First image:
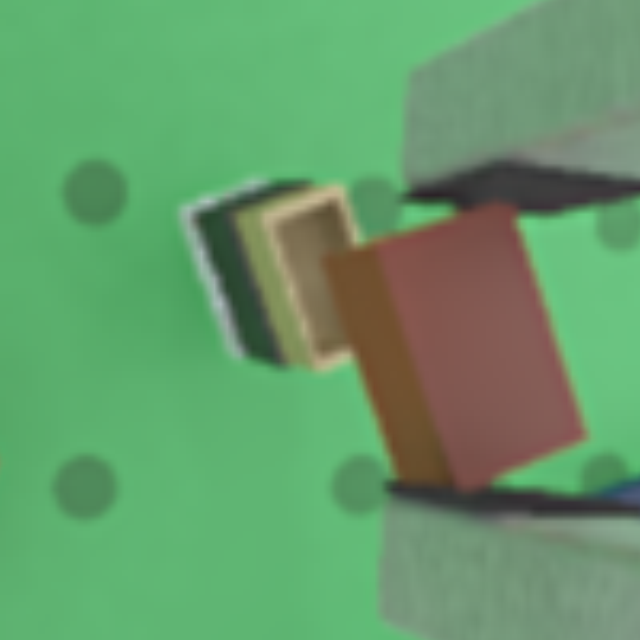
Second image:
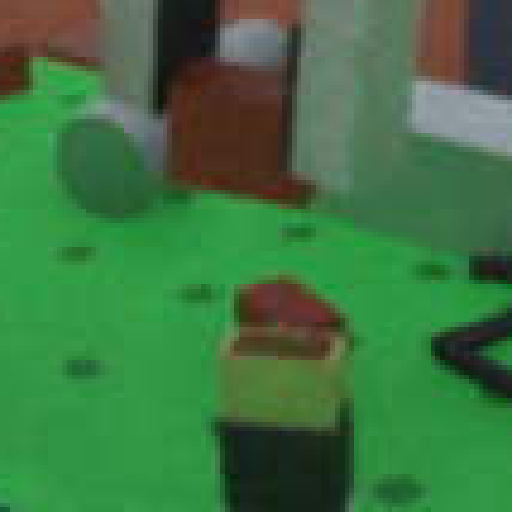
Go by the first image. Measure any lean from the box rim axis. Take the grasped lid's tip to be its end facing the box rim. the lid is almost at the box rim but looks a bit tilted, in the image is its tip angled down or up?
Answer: its tip is angled down.
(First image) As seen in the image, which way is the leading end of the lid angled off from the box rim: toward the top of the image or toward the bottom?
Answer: bottom
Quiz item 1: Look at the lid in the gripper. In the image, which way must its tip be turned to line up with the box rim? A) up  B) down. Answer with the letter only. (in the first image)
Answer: A
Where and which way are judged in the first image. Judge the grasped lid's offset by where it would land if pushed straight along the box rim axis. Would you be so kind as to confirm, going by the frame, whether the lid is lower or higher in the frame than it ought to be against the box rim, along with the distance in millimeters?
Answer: Lower, 5.4 mm
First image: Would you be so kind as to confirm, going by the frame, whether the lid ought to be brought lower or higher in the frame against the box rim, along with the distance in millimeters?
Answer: Higher, 5.4 mm
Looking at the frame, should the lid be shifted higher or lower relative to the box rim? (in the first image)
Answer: Higher
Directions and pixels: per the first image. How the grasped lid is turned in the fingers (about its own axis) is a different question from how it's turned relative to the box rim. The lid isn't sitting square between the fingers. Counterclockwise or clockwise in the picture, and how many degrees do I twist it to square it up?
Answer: Clockwise, 23°
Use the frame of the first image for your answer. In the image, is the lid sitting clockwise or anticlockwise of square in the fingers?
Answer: anticlockwise
